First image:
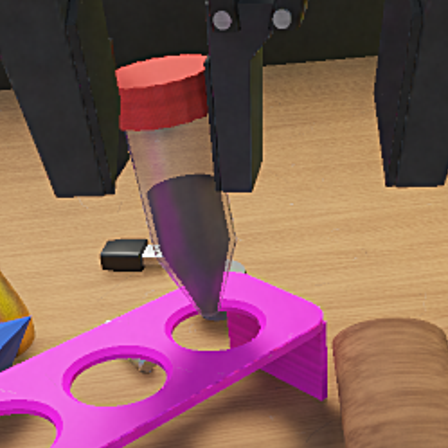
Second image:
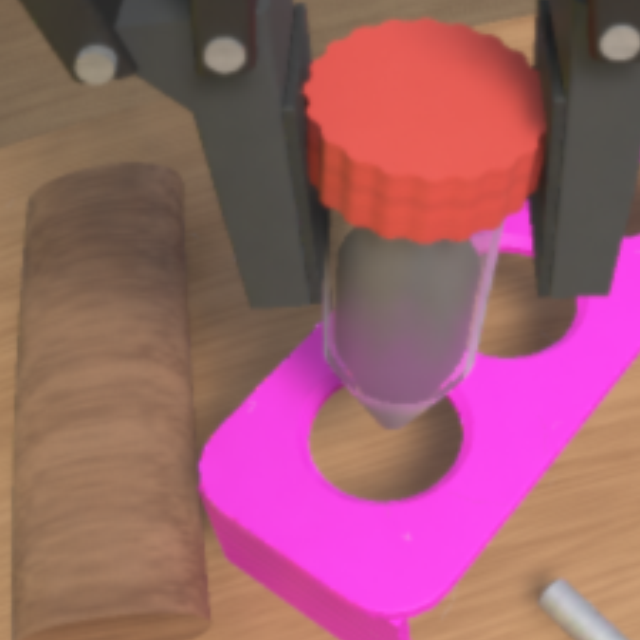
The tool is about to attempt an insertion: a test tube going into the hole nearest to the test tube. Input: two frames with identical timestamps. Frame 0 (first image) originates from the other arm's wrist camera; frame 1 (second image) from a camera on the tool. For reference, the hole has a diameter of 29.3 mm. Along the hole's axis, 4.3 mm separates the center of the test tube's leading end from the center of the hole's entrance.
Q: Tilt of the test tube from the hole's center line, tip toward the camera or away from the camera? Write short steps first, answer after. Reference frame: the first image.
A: If it were straight, the test tube would be seen about 61° from end-on
It's seen about 63° from end-on
Its top leans 63 - 61 = 2° away from the camera, so its tip points toward the camera
=> Toward
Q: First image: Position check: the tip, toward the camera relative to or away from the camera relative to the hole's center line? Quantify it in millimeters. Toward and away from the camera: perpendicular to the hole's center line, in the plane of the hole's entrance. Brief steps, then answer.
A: The first image: tip at [209, 312], hole at [215, 323]
The second image: tip at [391, 415], hole at [384, 427]
Let g be the gap along the axis, d the offset away from the first image's camera, and s the offset to the right in the first image
s ≈ -1.4 mm
In the first image it looks 3.9 mm out along the axis: 0.86 g + 0.5 d = 3.9
In the second image it looks 2.2 mm out along the axis: 0.54 g - 0.83 d - 0.12 s = 2.2
Solving: g = 4.3 mm, d = 0.4 mm
=> Away, 0.4 mm
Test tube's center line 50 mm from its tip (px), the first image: [177, 164]
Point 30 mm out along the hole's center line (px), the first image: [207, 239]
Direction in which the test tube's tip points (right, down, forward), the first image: [0.15, 0.83, 0.53]
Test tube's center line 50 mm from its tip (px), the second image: [412, 231]
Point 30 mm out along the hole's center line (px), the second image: [375, 329]
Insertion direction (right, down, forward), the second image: [0.00, 0.46, 0.89]
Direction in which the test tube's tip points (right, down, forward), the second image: [-0.11, 0.45, 0.88]
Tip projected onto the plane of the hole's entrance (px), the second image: [392, 427]
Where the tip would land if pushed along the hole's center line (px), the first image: [211, 323]
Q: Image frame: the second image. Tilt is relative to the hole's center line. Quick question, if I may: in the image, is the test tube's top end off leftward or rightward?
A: It is off 6° rightward.
